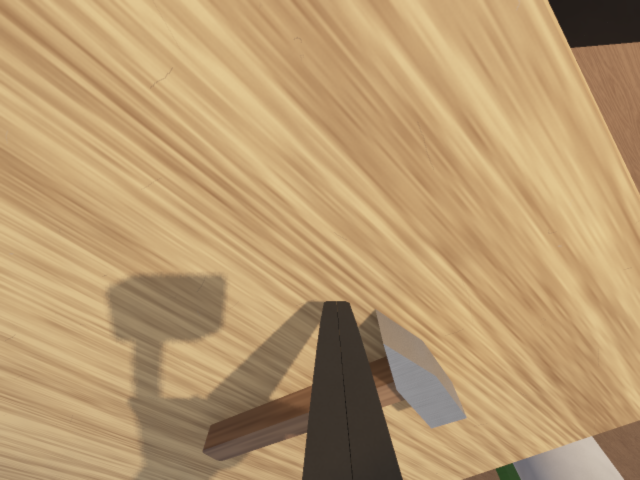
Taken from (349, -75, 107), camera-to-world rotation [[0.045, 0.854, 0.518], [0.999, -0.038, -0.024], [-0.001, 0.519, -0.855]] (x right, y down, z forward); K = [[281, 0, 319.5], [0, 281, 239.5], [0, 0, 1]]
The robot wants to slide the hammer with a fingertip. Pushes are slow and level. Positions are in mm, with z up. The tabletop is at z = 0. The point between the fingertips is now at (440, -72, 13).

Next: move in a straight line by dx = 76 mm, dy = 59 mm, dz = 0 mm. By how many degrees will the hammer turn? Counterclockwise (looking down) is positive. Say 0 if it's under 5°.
-35

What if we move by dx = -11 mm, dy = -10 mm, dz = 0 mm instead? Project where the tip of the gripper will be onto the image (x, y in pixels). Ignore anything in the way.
(312, 285)

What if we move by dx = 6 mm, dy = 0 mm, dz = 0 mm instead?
(336, 313)
